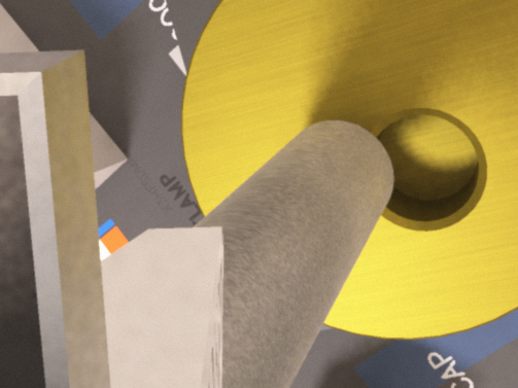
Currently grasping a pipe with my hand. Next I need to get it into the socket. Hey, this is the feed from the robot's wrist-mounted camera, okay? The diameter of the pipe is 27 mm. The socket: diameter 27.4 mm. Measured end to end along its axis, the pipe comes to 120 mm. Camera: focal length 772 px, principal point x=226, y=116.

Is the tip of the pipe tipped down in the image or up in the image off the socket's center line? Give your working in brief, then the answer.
Tip at x=337, y=174
50 mm back along its center line: x=272, y=256
If it were straight, that would be at x=289, y=227
The difference has a component of 30.6 px down in the image
At about 5.41 px/mm, that's 30.6 / 5.41 = 5.7 mm
Its tail end leans asin(5.7 / 50) = 7° that way, so its tip points up in the image
Answer: Up

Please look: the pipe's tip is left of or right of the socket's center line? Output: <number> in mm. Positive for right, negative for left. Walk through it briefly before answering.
Tip at x=337, y=174, socket at x=421, y=170
Gap along the axis ≈ 14.6 mm
Pushed straight in, it lands at x=346, y=164
Its miss has a component of 74.9 px left
Scale that way ≈ 4.0 px/mm
Offset = 74.9 / 4.0 = 18.7 mm
Answer: -18.7

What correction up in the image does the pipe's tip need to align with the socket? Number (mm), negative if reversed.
-0.4
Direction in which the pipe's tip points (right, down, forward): [0.36, -0.23, 0.90]
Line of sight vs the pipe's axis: 22 degrees
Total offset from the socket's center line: 18.7 mm
